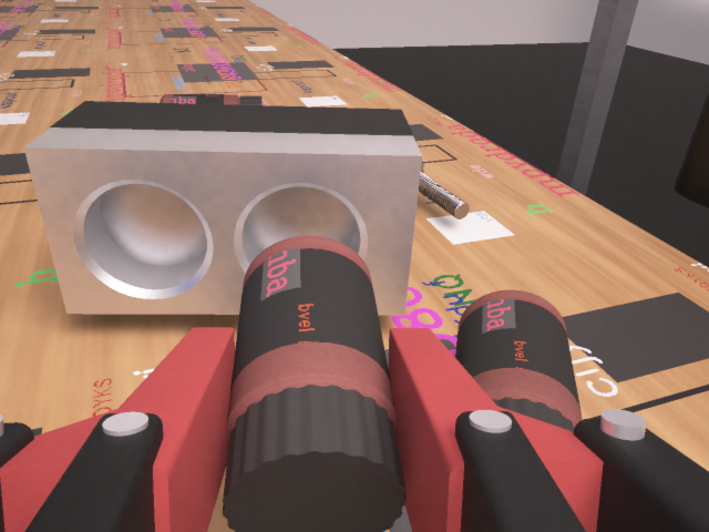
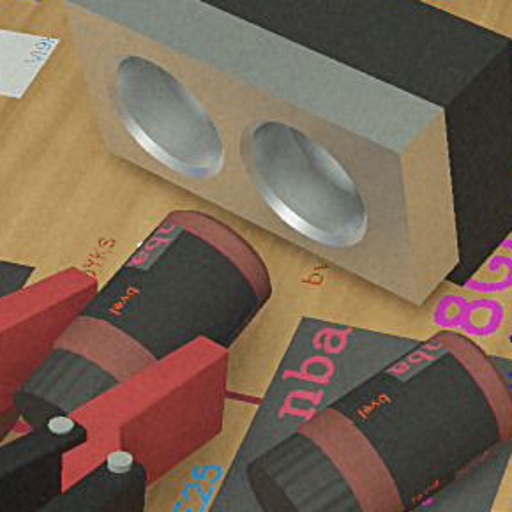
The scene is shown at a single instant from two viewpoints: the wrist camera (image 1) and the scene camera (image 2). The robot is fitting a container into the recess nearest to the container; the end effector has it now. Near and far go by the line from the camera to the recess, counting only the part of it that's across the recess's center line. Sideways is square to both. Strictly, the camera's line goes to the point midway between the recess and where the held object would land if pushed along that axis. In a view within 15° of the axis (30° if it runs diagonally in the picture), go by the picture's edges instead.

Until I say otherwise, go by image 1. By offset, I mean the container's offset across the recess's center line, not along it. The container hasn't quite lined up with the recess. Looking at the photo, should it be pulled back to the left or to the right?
It should be pulled back to the left.

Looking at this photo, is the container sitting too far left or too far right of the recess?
It's sitting too far right.

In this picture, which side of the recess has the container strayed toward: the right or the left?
It has strayed toward the right.

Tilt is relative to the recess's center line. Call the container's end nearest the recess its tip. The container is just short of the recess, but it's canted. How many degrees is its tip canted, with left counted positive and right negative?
+2.1°

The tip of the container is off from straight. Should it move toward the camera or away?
away

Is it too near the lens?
Yes
